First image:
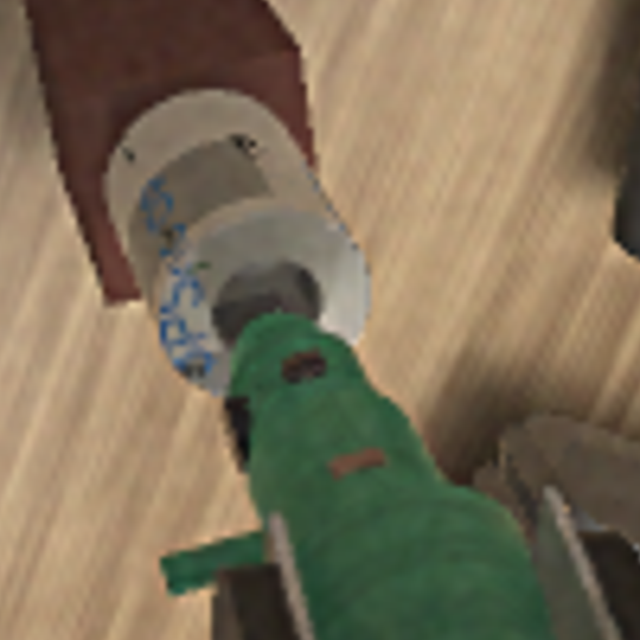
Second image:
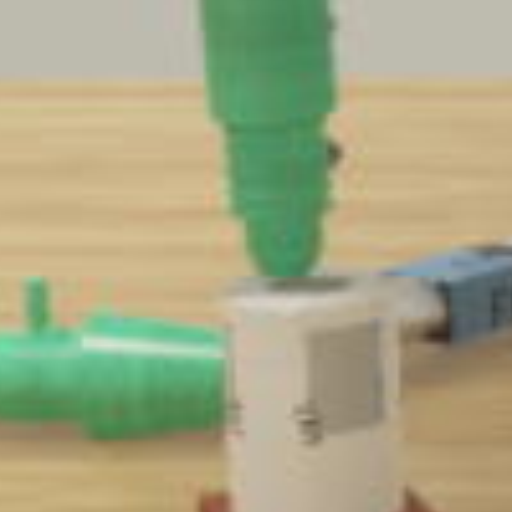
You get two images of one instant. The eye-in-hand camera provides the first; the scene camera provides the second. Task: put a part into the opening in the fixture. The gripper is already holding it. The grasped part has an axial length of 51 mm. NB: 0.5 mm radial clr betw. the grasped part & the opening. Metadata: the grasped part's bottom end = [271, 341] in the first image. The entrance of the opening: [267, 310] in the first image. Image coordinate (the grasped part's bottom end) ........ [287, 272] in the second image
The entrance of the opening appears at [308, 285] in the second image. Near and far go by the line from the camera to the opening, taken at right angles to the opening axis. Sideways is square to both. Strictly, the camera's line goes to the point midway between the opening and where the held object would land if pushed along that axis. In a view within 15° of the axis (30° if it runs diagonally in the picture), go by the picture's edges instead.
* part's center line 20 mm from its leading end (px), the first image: [348, 497]
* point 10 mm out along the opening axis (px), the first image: [301, 378]
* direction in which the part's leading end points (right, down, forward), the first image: [-0.15, -0.51, 0.85]
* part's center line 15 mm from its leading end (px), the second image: [274, 123]
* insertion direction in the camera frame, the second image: [0.03, 0.99, 0.16]
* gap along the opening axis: 1.4 mm
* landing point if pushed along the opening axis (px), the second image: [287, 286]
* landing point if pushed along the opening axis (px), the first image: [266, 332]

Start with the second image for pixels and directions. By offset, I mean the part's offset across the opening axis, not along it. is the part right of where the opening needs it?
no
